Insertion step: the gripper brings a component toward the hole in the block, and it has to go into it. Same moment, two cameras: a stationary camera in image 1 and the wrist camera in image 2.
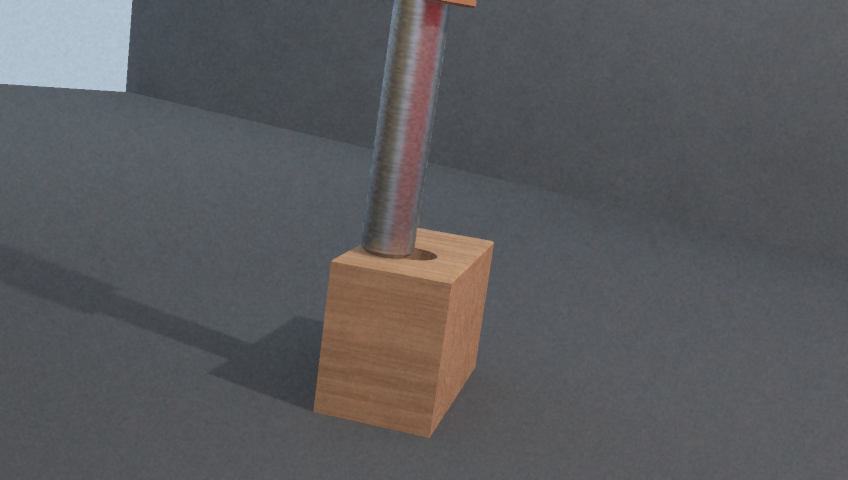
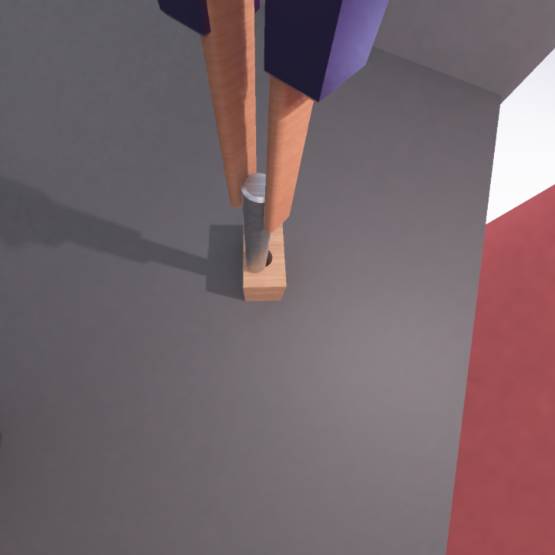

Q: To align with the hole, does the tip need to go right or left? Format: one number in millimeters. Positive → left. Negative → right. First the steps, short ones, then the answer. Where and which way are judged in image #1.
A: Tip at [386, 252], hole at [407, 252]
Gap along the axis ≈ 0.3 mm
Pushed straight in, it lands at [386, 253]
Its miss has a component of 20.8 px left
Scale that way ≈ 2.95 px/mm
Offset = 20.8 / 2.95 = 7.1 mm
Answer: -7.1

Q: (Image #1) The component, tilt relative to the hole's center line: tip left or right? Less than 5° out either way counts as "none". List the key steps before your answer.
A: Tip at [386, 252]
50 mm back along its center line: [407, 104]
If it were straight, that would be at [405, 104]
The difference has a component of 2.2 px right
At about 3.07 px/mm, that's 2.2 / 3.07 = 0.7 mm
Its upper end leans asin(0.7 / 50) = 1° that way, so its tip points left
Answer: none

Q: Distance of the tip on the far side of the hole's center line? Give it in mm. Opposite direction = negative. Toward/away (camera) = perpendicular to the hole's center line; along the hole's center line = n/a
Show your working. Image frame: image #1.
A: Image #1: tip at [386, 252], hole at [407, 252]
Image #2: tip at [255, 264], hole at [261, 257]
Let g be the gap along the axis, d the offset away from image #1's camera, and s the offset to the right in image #1
s ≈ -7.1 mm
In image #1 it looks -0.9 mm out along the axis: 0.98 g + 0.21 d = -0.9
In image #2 it looks -6.8 mm out along the axis: 0.43 g + 0.86 d + 0.28 s = -6.8
Solving: g = 0.3 mm, d = -5.8 mm
Answer: -5.8
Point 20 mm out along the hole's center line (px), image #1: [415, 195]
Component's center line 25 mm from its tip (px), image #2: [256, 252]
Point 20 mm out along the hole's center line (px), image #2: [262, 247]
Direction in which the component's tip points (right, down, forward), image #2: [-0.11, 0.33, 0.94]
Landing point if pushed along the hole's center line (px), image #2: [255, 264]

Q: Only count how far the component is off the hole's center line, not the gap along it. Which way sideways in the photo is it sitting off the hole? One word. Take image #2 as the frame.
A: left

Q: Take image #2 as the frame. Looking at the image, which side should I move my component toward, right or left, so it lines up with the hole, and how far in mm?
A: Right, 5.2 mm
